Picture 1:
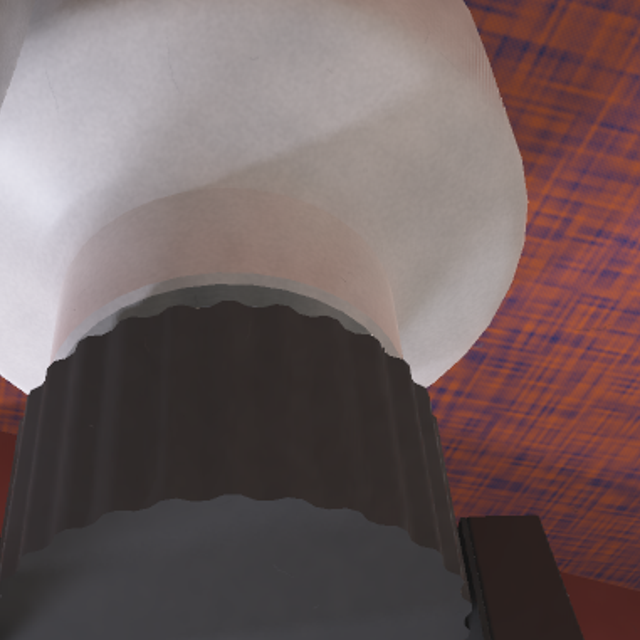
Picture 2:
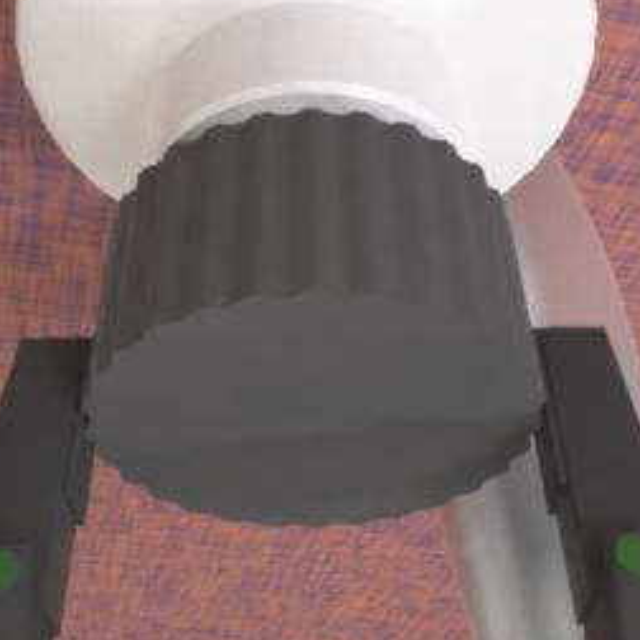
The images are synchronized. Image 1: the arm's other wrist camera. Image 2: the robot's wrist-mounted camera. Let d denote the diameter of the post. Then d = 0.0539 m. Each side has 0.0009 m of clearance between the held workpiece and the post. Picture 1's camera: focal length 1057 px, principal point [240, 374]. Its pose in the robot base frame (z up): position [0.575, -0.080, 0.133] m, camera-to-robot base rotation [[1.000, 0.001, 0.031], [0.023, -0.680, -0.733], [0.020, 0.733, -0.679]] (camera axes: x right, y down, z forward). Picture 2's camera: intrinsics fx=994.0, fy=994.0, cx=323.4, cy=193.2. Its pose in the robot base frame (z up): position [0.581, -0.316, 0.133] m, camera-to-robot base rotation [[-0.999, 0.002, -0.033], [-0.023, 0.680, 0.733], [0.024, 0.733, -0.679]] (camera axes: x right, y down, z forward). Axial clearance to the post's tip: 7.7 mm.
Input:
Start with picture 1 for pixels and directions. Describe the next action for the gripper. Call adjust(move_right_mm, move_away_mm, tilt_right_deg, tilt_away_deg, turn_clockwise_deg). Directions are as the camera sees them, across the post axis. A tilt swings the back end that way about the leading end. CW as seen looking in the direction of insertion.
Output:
adjust(-0.1, 0.0, 0, 0, 0)

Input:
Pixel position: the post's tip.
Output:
[227, 412]

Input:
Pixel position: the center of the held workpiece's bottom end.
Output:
[228, 452]

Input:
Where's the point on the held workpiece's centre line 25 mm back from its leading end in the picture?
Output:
[230, 605]

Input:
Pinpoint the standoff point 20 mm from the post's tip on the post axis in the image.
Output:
[229, 523]

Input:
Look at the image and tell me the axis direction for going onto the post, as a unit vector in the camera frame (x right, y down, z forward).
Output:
[-0.02, -0.73, 0.68]

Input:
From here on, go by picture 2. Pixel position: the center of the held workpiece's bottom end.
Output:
[311, 254]

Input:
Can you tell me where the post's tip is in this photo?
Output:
[311, 216]

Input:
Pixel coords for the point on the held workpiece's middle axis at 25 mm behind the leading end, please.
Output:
[314, 399]

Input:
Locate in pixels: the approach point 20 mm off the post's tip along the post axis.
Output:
[313, 321]

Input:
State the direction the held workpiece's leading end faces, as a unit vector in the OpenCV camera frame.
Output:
[-0.03, -0.73, 0.68]

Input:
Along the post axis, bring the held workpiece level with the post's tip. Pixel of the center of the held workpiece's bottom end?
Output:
[310, 216]

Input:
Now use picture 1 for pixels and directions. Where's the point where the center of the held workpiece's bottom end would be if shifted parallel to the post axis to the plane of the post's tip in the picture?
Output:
[228, 412]
